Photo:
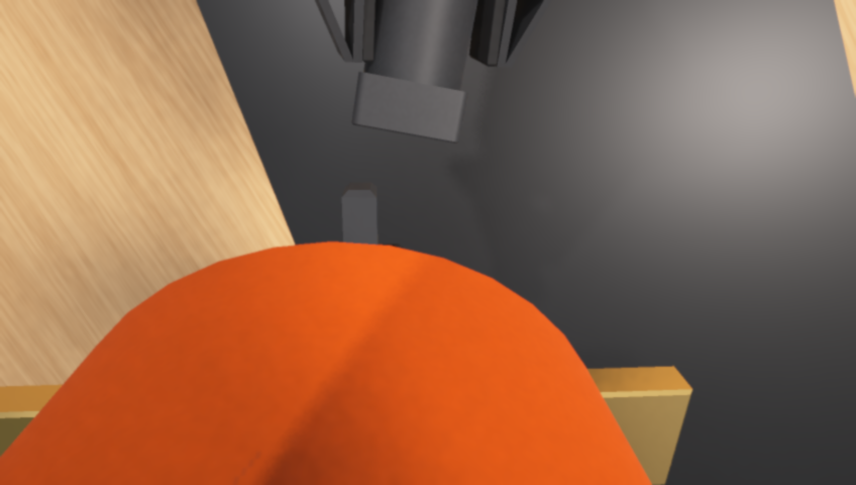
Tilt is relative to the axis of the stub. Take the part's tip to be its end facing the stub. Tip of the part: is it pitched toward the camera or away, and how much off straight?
Toward, 3°

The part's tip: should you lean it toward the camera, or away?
away

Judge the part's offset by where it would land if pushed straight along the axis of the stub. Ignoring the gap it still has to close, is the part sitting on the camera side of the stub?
Yes

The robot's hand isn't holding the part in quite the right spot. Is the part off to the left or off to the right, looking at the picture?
It's off to the right.

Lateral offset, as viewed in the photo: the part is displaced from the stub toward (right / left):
Right

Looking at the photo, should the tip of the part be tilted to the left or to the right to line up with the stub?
To the right.

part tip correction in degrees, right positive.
10
